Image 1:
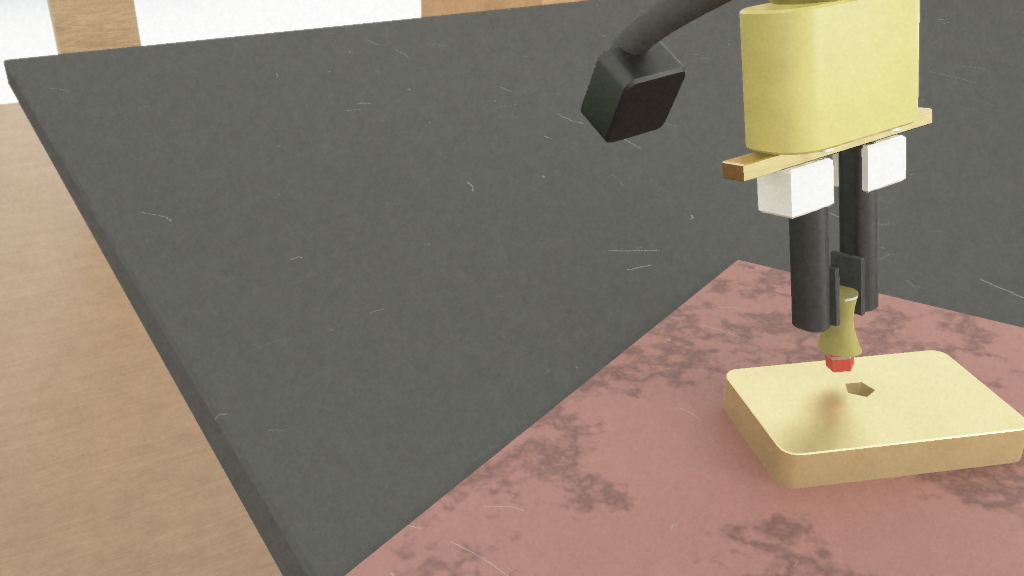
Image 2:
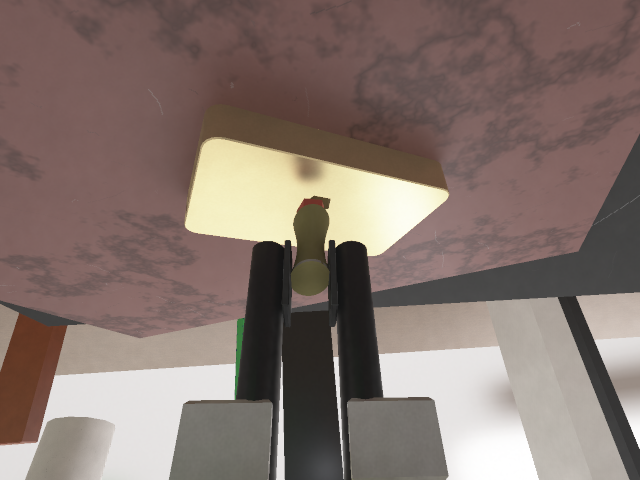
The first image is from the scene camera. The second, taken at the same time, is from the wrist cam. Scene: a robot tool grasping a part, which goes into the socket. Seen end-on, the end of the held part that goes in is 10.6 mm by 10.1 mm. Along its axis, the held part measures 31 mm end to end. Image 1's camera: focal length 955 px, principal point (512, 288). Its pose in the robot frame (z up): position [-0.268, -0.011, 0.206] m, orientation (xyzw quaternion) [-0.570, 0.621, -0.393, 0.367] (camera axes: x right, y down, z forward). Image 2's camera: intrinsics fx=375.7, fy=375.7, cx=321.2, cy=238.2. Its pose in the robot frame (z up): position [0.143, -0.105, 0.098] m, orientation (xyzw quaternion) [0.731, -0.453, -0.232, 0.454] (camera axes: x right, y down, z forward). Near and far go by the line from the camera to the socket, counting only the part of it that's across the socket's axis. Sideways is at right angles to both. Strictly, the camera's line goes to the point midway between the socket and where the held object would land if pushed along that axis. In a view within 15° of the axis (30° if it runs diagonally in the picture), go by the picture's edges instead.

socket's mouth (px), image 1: (859, 389)
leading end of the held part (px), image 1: (840, 367)
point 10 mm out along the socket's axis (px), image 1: (863, 366)
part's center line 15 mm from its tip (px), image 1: (838, 331)
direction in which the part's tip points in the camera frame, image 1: [0.17, 0.94, 0.31]
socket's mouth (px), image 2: (317, 203)
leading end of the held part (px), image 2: (311, 207)
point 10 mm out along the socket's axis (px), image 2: (319, 225)
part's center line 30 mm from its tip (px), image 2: (309, 275)
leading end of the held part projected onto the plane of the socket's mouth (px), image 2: (310, 192)
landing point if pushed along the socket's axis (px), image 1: (838, 382)
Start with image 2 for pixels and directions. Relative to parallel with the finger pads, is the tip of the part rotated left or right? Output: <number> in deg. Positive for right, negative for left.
1.3
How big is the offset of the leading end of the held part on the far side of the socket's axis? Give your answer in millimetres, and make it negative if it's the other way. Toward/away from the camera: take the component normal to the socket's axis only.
-8.0
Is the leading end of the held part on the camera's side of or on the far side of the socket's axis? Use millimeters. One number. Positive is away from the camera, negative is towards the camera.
-8.0
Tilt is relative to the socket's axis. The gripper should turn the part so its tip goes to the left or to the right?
So the tip goes to the left.
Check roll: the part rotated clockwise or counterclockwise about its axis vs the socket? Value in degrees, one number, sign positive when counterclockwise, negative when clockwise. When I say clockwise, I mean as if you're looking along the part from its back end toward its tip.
15.3
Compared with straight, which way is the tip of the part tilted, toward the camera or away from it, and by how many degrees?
Away from the camera, 10.8°
